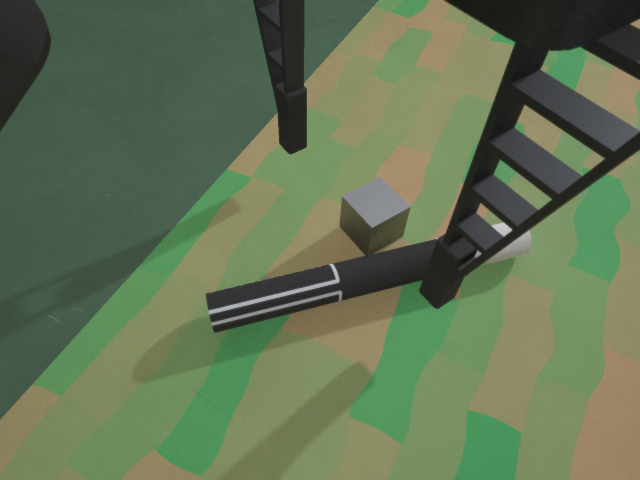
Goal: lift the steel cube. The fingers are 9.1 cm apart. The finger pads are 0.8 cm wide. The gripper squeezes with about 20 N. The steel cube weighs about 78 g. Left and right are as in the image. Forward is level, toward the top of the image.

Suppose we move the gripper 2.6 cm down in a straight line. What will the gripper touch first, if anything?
The table
